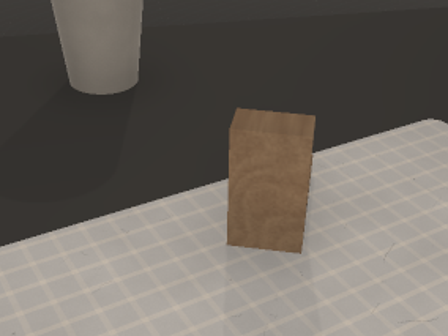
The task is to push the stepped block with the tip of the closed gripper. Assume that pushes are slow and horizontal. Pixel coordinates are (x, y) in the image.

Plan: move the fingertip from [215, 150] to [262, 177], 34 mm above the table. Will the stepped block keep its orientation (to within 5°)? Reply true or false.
false
